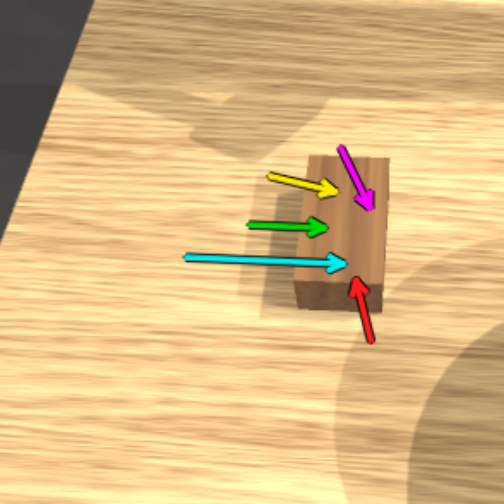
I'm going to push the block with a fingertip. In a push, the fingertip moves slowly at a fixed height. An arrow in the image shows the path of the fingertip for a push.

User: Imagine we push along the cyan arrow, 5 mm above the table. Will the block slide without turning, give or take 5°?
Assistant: No
